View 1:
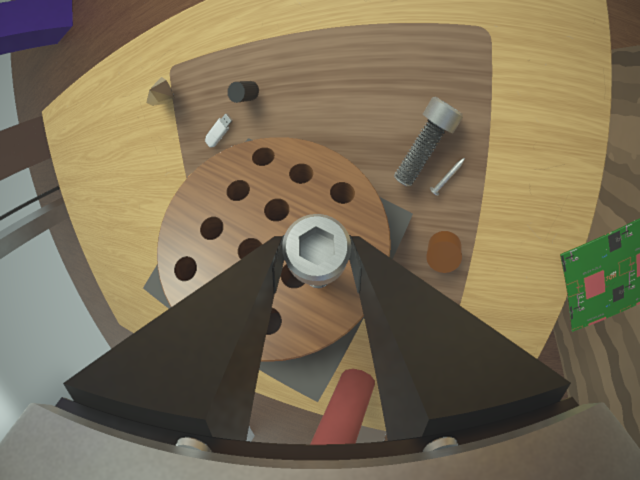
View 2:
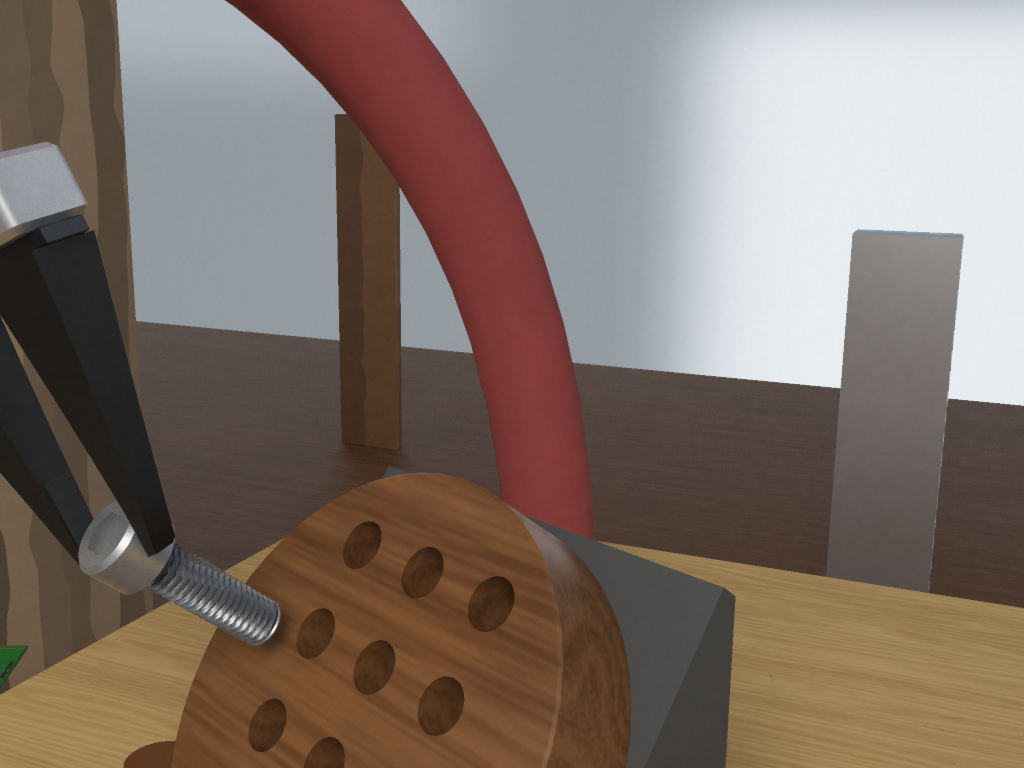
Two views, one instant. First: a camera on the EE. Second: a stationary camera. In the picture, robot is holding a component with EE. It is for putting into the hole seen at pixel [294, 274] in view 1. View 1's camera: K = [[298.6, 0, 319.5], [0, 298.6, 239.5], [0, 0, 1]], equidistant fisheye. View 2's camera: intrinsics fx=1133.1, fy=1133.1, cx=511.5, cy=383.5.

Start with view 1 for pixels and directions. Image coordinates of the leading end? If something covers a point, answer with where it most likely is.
(318, 274)
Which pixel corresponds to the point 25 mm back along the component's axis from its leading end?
(317, 268)
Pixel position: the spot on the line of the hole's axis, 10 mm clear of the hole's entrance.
(293, 271)
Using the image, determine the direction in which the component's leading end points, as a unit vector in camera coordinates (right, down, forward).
[0.00, 0.27, 0.96]
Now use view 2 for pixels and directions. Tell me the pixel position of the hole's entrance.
(315, 633)
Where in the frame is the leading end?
(264, 624)
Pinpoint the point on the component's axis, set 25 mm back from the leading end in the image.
(219, 598)
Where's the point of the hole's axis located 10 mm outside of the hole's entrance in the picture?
(298, 625)
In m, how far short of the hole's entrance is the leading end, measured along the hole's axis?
0.0122 m
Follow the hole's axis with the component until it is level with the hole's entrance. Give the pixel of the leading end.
(285, 633)
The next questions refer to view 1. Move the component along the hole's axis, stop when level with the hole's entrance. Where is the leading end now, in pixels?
(318, 278)
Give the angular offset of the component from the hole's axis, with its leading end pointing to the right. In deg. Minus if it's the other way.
1
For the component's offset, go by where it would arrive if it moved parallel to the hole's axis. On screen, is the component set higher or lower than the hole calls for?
lower
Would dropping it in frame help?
No
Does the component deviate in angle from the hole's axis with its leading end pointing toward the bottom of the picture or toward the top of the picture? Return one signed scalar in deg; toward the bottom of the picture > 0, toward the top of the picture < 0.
-5
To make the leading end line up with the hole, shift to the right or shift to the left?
left
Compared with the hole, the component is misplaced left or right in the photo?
Right
